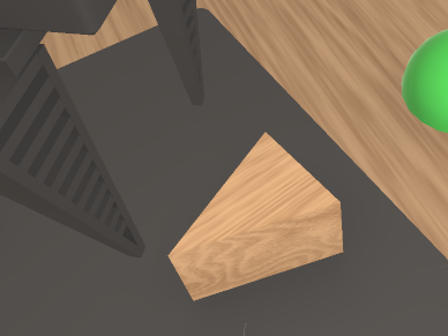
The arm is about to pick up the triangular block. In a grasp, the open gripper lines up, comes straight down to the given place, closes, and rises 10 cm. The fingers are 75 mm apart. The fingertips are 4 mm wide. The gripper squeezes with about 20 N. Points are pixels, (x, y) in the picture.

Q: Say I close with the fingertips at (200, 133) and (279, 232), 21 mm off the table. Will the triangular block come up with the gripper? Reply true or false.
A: false
